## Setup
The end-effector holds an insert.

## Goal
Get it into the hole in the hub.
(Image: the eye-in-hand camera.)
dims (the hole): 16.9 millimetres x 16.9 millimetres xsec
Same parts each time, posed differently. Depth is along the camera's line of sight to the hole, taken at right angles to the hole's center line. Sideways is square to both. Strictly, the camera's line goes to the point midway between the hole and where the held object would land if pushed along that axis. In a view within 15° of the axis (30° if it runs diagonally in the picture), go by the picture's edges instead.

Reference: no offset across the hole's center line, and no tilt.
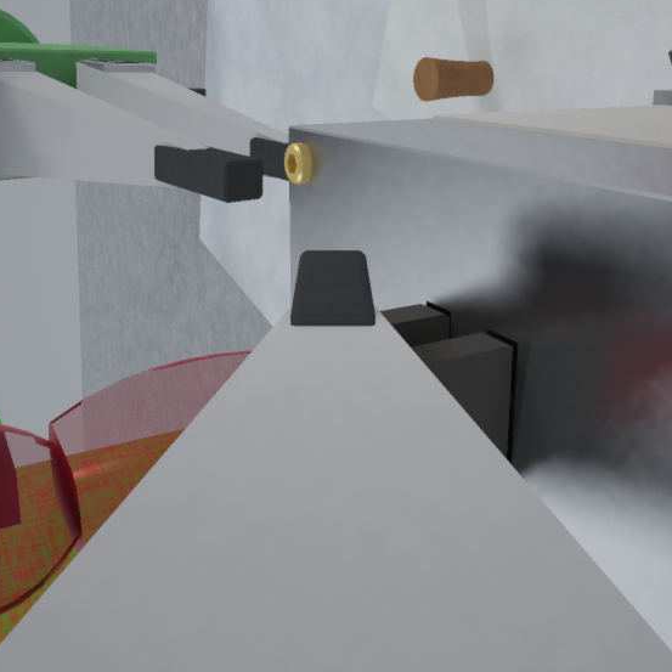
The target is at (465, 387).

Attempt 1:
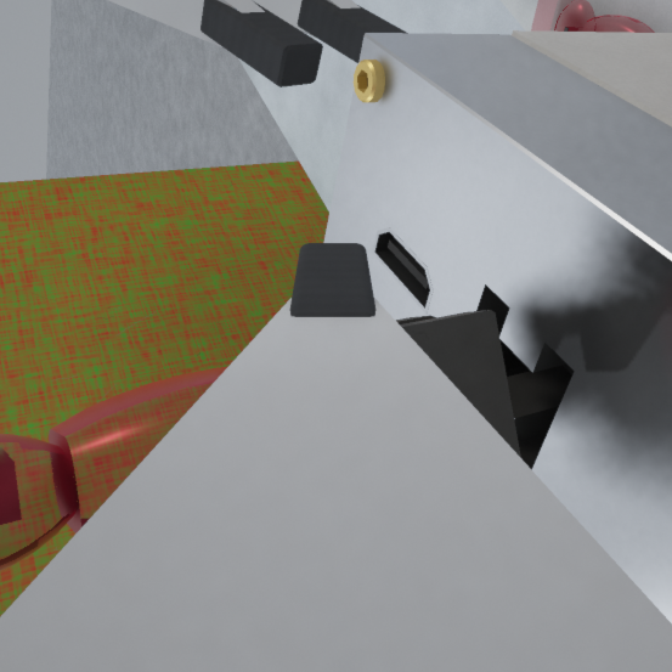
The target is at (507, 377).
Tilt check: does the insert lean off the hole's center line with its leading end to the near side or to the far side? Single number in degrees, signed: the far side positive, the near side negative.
0

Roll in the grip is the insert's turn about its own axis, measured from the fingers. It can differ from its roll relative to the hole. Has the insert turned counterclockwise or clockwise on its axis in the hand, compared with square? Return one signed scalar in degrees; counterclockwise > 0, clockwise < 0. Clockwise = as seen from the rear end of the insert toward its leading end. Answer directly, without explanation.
20

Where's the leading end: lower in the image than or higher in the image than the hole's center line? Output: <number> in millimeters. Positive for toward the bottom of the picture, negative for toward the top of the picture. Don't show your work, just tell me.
-1

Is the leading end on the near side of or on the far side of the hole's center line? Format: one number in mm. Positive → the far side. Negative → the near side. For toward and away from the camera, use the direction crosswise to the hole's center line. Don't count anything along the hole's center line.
-2

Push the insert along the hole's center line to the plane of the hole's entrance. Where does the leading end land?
(515, 369)

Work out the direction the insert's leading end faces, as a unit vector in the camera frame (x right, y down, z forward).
[0.88, -0.11, 0.47]

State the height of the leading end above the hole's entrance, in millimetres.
8 mm

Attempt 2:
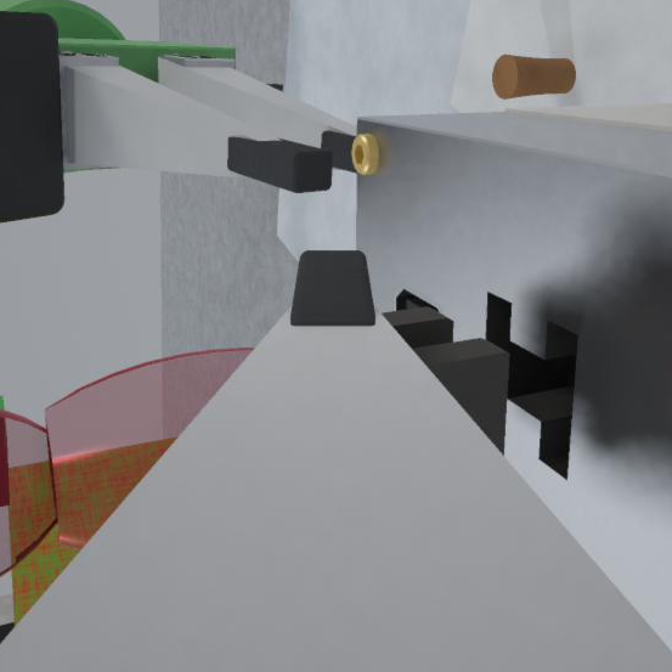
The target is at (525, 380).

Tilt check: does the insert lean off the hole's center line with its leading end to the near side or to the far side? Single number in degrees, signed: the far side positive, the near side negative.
0

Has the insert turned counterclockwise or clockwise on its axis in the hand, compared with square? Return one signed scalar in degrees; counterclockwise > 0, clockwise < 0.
0

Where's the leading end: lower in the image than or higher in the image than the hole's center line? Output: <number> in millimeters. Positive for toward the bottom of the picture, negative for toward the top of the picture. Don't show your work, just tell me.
0

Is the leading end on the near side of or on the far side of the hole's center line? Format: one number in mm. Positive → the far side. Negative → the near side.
2

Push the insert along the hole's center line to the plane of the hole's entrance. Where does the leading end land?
(515, 384)

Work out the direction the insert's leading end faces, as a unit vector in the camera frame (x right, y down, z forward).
[0.92, -0.09, 0.38]

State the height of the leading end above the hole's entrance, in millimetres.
7 mm

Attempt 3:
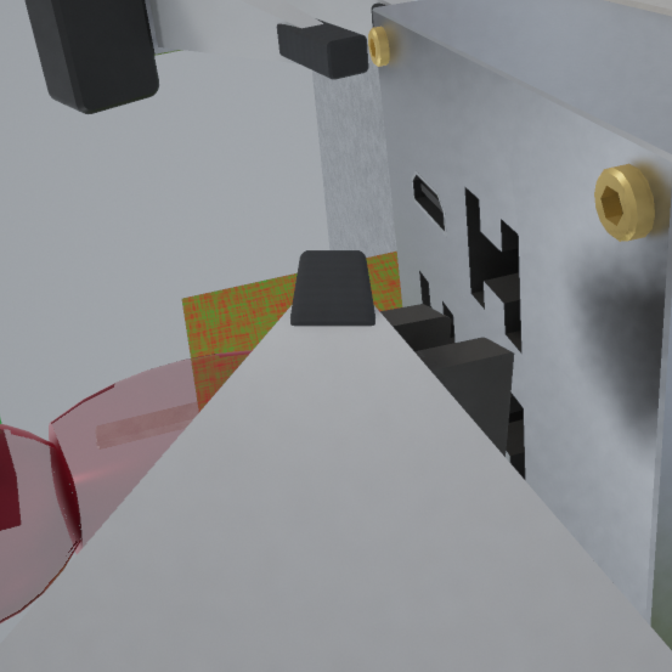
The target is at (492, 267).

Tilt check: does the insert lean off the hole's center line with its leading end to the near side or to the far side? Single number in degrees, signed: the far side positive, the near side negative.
19

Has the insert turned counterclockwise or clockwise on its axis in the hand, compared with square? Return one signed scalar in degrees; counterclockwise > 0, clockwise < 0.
-2

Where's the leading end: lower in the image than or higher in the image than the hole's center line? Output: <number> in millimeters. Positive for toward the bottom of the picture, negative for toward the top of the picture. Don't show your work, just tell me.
14

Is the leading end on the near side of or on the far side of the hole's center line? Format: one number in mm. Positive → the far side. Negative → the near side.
-7

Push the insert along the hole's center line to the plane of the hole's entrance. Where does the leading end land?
(540, 371)

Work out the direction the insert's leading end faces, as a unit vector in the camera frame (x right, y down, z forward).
[0.88, -0.11, 0.47]

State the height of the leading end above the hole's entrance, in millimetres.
10 mm

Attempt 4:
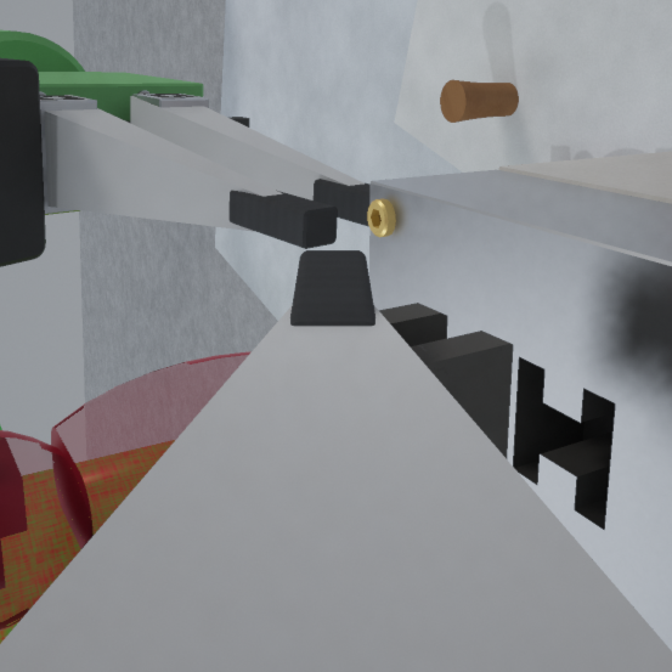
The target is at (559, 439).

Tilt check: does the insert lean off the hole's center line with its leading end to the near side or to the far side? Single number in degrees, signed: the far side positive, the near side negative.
2

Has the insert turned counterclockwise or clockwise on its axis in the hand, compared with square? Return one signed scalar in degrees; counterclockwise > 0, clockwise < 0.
0

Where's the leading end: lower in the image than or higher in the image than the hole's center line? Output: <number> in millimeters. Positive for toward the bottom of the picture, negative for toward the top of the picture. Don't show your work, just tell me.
-9

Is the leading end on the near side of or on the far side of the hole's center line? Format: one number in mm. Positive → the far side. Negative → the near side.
-5

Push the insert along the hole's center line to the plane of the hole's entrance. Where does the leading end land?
(559, 362)

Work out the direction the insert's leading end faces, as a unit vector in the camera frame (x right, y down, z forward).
[0.86, -0.11, 0.50]

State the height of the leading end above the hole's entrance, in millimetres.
15 mm

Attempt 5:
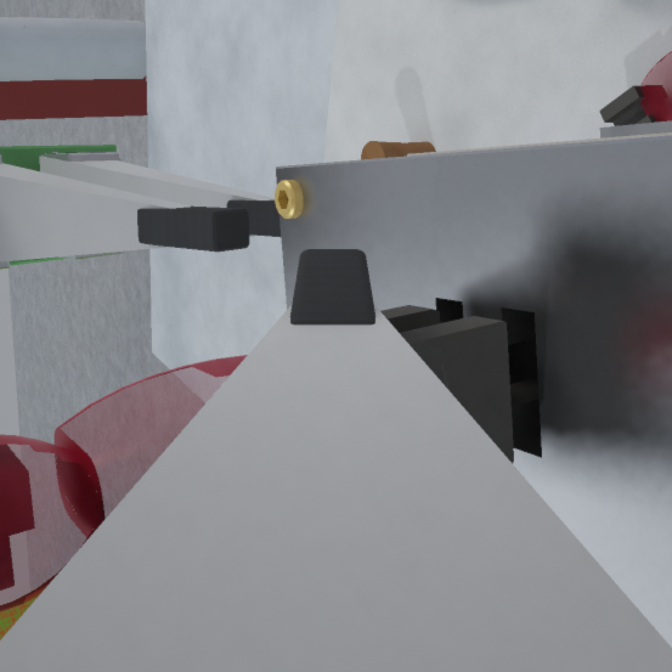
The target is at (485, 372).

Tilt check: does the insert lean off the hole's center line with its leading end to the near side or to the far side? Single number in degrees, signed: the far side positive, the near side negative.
0

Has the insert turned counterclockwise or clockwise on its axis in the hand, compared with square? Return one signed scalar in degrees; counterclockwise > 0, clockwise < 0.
9

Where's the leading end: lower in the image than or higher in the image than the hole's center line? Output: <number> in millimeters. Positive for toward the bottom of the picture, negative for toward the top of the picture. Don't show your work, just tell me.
0

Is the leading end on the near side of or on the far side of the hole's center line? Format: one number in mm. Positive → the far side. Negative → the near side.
0

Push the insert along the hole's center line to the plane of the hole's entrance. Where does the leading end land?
(485, 372)

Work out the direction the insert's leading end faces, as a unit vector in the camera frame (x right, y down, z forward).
[0.83, -0.11, 0.54]

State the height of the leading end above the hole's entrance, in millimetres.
4 mm

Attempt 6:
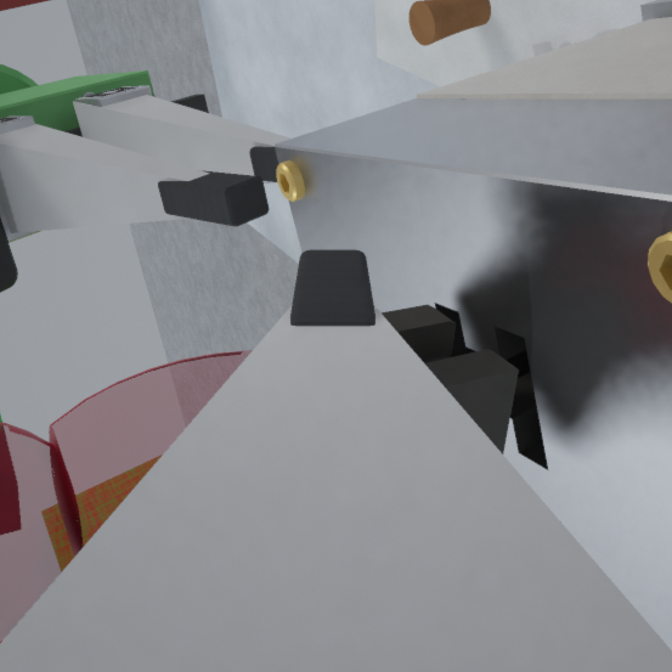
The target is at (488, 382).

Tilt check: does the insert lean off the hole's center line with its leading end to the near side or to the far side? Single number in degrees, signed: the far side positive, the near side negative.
8

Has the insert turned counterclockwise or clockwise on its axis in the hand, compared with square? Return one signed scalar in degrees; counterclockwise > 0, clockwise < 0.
-9

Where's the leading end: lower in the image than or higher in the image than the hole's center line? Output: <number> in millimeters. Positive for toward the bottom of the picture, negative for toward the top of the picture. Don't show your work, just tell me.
0

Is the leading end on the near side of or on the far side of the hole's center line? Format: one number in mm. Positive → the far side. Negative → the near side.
0

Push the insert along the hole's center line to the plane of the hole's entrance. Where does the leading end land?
(488, 382)

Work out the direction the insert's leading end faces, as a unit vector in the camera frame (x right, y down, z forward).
[0.88, -0.11, 0.47]

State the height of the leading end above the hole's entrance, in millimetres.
4 mm

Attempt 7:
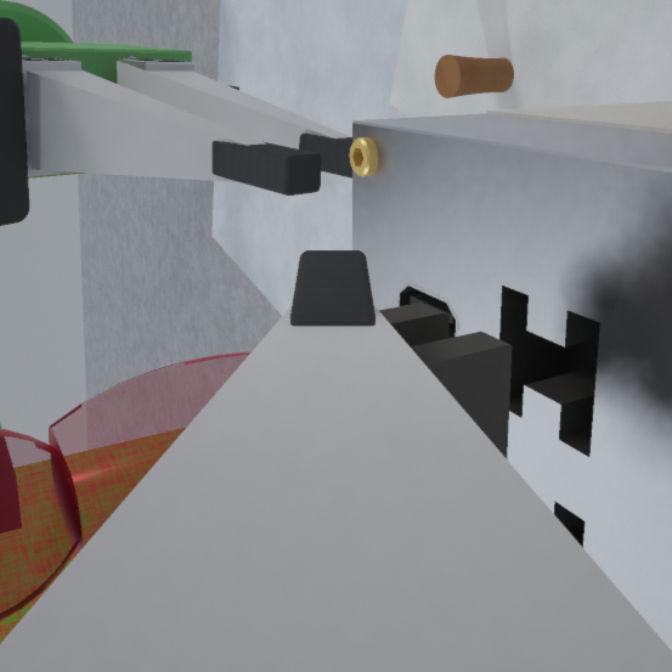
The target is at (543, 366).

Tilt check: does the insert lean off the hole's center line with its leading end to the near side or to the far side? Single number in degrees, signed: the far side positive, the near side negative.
0

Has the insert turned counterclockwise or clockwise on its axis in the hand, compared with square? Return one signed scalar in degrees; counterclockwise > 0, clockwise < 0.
0

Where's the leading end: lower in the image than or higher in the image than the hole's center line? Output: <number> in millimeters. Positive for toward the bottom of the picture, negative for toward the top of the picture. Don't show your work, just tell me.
0

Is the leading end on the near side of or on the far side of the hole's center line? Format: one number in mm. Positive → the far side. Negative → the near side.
0

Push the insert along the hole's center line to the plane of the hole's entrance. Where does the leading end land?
(543, 366)

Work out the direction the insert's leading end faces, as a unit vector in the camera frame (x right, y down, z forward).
[0.88, -0.12, 0.46]

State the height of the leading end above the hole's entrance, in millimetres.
12 mm
